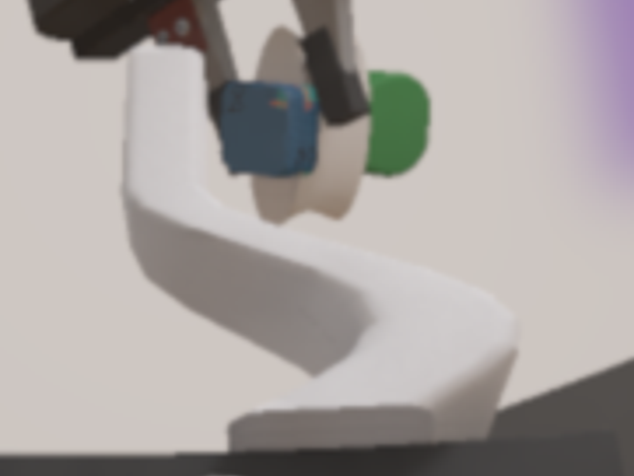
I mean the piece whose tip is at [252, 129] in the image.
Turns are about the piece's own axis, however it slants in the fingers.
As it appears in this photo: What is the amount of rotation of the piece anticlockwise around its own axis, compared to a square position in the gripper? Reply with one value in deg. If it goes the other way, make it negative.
-27
